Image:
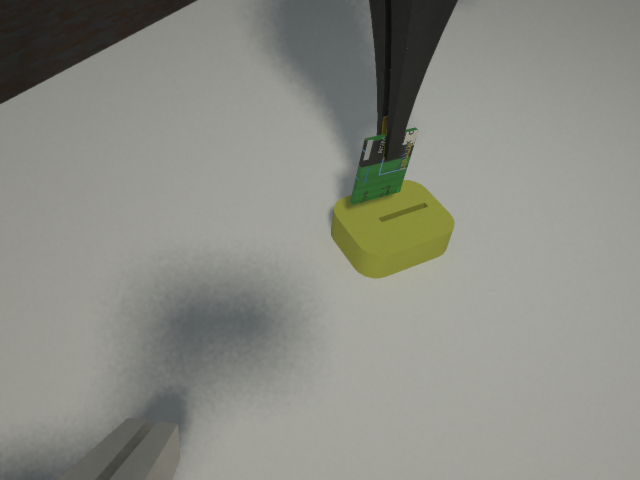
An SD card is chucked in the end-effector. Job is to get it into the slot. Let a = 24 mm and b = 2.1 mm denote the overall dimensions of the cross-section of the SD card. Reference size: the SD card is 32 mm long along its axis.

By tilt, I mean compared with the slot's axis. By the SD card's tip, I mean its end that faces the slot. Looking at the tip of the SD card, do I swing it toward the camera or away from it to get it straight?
Away

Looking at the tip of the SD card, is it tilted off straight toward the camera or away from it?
Toward

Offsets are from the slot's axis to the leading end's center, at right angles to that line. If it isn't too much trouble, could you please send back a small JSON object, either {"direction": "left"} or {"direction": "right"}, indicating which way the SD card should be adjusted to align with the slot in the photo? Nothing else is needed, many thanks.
{"direction": "right"}

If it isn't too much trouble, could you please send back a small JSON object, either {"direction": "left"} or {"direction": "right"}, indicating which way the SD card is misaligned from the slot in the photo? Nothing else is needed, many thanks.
{"direction": "left"}

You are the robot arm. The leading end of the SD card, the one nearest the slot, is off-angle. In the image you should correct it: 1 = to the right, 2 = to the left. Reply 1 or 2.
1

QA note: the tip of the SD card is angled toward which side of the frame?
Left

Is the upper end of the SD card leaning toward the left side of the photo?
No

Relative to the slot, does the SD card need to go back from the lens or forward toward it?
Back from the lens, 6.3 mm.

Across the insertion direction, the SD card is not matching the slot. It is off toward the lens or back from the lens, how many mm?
Toward the lens, 6.3 mm.

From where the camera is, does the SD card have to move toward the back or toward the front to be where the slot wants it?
back
